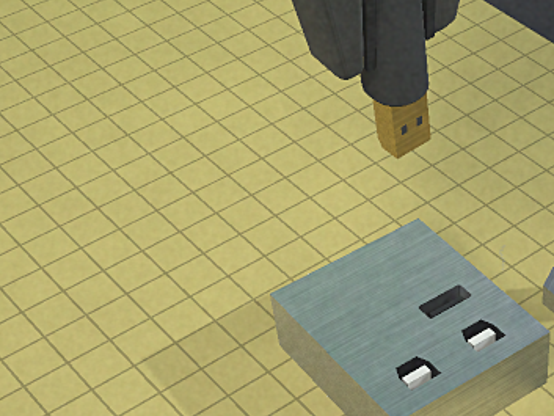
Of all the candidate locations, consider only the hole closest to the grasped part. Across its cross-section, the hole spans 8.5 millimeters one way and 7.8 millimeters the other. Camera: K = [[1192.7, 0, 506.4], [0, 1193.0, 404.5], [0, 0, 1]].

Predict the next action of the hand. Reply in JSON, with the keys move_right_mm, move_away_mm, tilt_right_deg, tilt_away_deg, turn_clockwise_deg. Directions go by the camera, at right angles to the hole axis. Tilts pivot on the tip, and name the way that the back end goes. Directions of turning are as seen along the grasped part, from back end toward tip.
{"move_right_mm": 0.0, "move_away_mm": 0.9, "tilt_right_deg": 2, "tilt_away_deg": 2, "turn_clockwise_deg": 3}
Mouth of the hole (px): [416, 371]
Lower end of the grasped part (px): [401, 141]
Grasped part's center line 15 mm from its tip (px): [394, 72]
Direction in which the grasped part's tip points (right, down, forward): [0.02, 0.62, 0.78]
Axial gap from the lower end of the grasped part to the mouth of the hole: 64.7 mm
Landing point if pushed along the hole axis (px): [416, 374]
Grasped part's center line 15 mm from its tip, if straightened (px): [397, 71]
